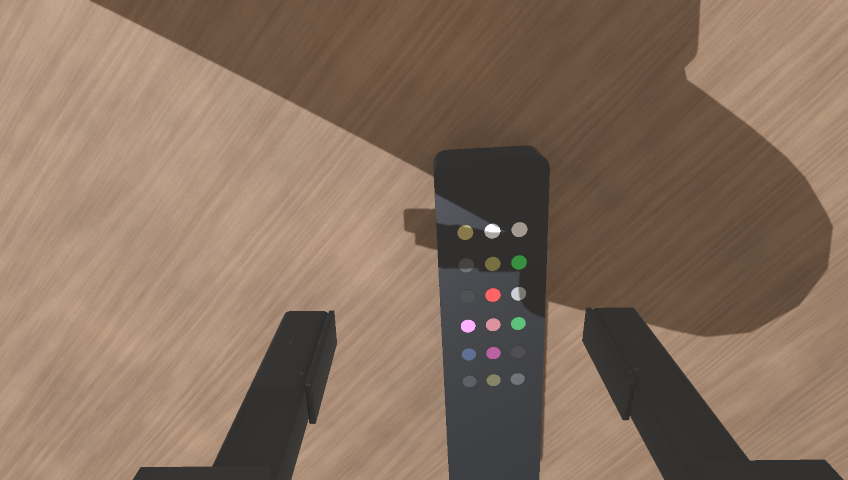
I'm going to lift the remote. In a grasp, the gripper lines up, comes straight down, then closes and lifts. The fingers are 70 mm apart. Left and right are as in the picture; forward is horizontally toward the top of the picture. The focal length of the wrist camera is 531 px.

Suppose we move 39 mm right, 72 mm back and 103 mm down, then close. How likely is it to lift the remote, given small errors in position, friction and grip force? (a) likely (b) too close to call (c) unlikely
c
